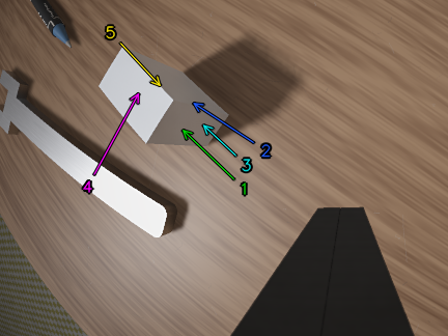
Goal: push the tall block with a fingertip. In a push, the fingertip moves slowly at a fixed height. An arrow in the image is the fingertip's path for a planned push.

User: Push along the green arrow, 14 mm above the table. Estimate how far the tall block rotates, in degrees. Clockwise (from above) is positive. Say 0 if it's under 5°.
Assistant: 21
